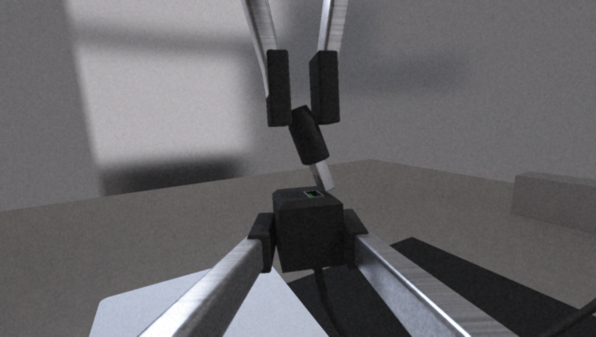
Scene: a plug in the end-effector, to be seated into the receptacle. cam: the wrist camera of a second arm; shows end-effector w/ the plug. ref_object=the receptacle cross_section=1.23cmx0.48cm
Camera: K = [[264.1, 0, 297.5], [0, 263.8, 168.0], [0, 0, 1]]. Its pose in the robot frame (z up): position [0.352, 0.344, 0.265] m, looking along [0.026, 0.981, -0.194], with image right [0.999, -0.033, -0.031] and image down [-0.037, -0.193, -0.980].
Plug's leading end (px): [326, 187]
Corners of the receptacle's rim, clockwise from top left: [304, 191], [315, 190], [322, 196], [310, 197]
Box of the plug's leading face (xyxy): [317, 184, 336, 192]
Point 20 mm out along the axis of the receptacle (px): [310, 145]
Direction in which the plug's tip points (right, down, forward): [0.36, 0.92, 0.12]
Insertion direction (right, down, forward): [0.06, 0.99, 0.09]
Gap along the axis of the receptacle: 2.1 mm
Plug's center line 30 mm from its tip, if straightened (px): [322, 113]

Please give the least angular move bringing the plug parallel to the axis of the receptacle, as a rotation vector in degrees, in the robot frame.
[-1, 18, -2]

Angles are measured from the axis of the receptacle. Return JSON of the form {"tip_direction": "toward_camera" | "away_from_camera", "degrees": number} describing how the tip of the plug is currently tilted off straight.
{"tip_direction": "away_from_camera", "degrees": 3}

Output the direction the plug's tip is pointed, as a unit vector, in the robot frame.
[0.33, -0.07, -0.94]

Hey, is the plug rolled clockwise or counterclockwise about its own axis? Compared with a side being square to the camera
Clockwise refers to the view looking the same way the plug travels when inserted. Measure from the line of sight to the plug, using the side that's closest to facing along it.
Counterclockwise

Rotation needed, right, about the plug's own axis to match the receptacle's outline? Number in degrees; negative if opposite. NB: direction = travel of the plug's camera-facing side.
-3

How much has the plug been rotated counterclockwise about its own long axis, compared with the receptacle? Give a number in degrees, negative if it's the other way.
3

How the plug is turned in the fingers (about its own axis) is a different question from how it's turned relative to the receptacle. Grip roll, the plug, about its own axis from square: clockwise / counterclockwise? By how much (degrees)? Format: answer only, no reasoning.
0°

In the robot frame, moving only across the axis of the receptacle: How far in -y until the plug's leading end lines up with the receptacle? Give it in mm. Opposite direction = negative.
-0.1
